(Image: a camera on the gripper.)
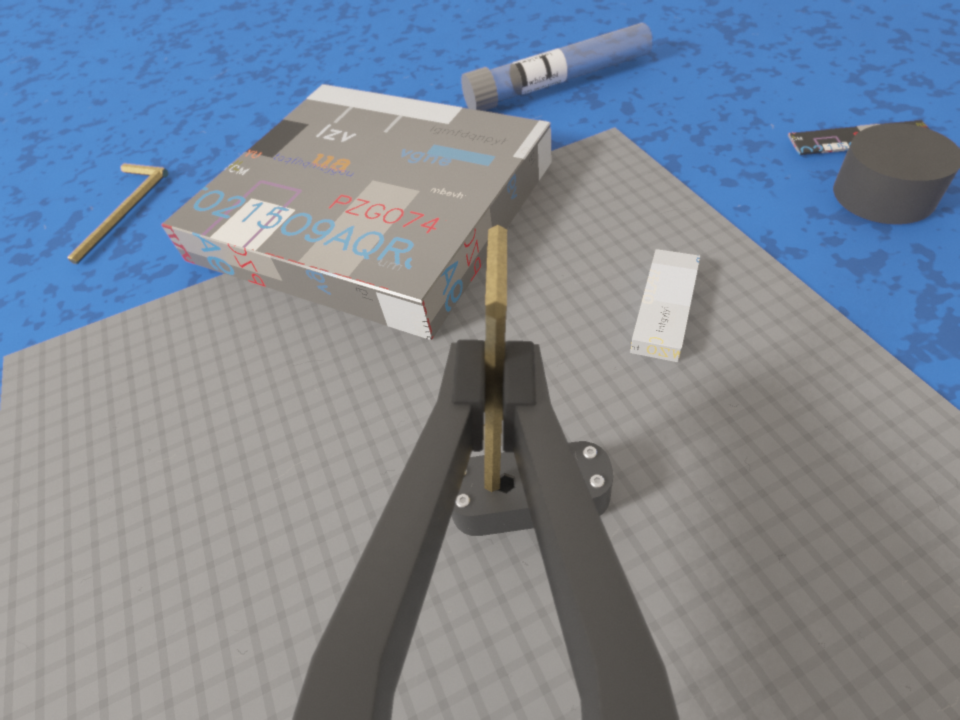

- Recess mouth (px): (505, 483)
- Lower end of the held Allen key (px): (492, 485)
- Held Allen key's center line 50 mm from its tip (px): (494, 373)
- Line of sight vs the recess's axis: 27°
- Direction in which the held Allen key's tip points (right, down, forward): [-0.01, 0.69, 0.72]
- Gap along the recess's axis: 0.5 mm
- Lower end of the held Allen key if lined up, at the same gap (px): (505, 482)
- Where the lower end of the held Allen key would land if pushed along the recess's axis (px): (492, 485)
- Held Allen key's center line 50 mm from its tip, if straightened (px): (472, 390)
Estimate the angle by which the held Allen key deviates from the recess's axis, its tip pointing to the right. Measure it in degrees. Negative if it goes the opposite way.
-7
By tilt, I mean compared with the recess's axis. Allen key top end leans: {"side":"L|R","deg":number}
{"side":"R","deg":7}
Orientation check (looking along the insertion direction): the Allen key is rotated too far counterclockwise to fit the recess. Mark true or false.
False
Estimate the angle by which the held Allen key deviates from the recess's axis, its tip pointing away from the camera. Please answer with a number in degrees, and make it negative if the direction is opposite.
-5
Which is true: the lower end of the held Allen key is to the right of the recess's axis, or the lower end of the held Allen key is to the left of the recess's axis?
Left
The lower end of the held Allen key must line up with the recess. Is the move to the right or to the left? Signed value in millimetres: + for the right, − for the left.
4.1
